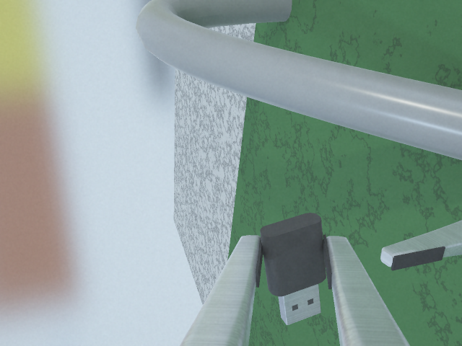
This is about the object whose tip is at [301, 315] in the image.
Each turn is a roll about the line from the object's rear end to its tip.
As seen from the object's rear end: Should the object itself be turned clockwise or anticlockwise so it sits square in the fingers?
Clockwise
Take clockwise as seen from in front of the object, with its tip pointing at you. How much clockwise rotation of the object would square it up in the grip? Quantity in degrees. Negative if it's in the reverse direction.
-27
